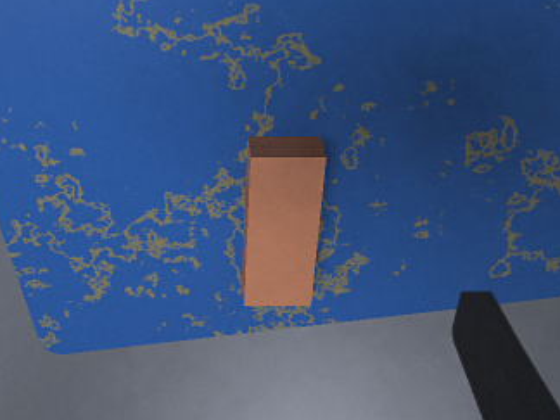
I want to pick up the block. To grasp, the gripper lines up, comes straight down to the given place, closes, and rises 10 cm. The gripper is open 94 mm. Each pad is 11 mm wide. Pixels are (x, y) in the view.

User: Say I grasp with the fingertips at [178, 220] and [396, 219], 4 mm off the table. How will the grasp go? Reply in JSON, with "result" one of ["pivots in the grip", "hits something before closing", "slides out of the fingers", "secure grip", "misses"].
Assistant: {"result": "secure grip"}
